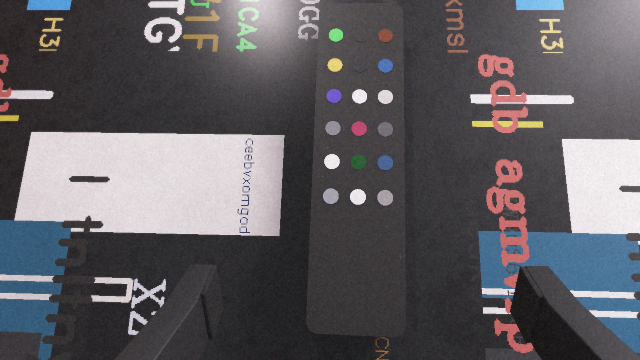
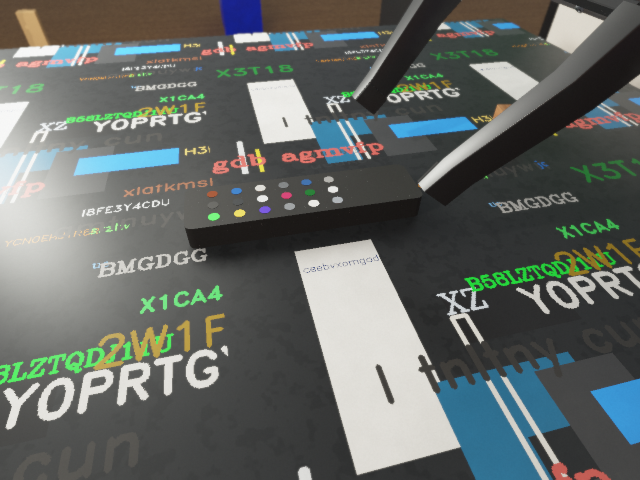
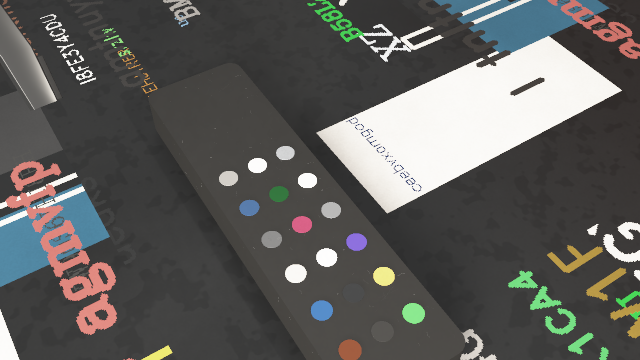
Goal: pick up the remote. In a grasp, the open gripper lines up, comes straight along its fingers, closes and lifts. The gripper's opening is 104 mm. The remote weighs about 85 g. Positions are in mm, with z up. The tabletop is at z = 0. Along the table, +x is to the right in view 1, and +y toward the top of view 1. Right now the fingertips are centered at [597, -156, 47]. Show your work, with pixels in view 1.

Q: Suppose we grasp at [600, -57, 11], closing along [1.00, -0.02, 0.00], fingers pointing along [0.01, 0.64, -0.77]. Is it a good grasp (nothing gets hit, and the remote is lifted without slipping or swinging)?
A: Open fingertips: [255, 79] and [469, 79]
Their height above the table: 11 mm
Way in: clear.
The fingers overlap it by 15 mm from their tips.
Width at the pads: 41 mm
Once gripped, the pads press on it head-on.
Weight: about 85 g
Center of mass: [357, 158]
The pads can hold that.
Answer: Yes.
